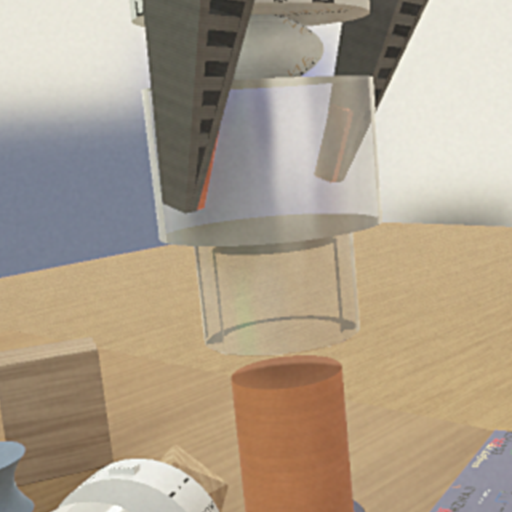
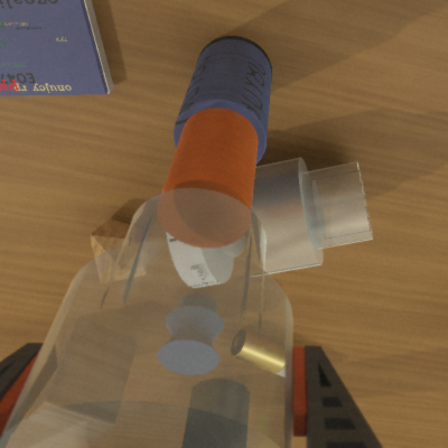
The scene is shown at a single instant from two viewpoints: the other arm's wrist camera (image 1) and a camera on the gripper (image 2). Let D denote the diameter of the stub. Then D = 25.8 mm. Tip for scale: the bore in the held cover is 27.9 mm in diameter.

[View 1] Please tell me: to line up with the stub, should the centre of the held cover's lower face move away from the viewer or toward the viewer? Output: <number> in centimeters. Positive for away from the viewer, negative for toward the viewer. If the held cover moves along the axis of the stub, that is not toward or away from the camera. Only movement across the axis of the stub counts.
0.00
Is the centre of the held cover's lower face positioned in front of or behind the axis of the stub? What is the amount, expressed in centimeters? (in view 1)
0.00 cm
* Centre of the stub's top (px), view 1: (287,371)
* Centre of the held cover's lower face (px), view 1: (283,334)
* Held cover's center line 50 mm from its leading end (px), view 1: (262,115)
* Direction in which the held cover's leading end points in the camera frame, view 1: [0.06, 0.98, 0.19]
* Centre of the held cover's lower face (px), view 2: (199,239)
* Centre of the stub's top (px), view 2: (204,215)
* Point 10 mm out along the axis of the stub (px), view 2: (198,241)
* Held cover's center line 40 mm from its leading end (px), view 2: (168,382)
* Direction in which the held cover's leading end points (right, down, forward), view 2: [-0.01, -0.60, 0.80]
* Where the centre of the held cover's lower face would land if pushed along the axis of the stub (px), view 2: (204,215)
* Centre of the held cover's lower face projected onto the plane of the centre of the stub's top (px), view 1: (287,371)
